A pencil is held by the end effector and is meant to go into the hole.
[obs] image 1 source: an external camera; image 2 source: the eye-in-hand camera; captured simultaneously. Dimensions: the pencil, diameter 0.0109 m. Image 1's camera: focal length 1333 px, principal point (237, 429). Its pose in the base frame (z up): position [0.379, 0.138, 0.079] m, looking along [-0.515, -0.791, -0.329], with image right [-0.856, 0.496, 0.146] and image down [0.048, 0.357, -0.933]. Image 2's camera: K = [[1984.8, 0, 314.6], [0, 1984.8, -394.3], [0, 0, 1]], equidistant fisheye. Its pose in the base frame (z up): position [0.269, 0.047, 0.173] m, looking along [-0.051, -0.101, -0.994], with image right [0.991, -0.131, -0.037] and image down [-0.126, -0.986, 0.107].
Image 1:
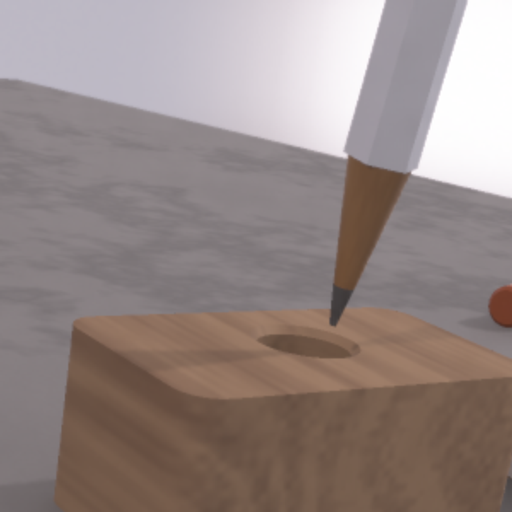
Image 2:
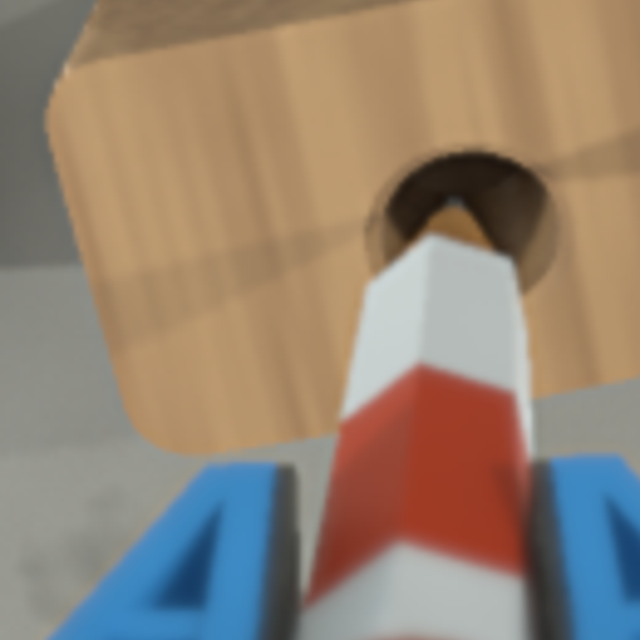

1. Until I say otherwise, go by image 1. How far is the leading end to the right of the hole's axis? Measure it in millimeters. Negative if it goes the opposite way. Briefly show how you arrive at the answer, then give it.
Leading end at (332, 324), hole at (305, 340)
Gap along the axis ≈ 4.0 mm
Pushed straight in, it lands at (328, 350)
Its miss has a component of 24.2 px right
Scale that way ≈ 6.75 px/mm
Offset = 24.2 / 6.75 = 3.6 mm
So: 3.6

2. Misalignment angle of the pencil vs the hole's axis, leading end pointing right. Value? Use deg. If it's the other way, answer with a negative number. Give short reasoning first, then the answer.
Leading end at (332, 324)
30 mm back along its center line: (390, 124)
If it were straight, that would be at (369, 117)
The difference has a component of 22.1 px right
At about 7.28 px/mm, that's 22.1 / 7.28 = 3.0 mm
Its tail end leans asin(3.0 / 30) = 6° that way, so its leading end points left
So: -6

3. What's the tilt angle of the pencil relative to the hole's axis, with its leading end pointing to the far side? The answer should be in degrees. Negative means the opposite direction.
5
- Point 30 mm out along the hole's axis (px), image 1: (339, 139)
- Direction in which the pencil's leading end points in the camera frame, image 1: [-0.24, 0.88, 0.41]
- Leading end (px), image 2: (454, 205)
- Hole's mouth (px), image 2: (470, 239)
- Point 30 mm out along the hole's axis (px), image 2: (487, 424)
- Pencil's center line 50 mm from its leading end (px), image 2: (436, 465)
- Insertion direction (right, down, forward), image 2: [0.04, -0.11, 0.99]
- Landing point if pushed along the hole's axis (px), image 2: (452, 185)
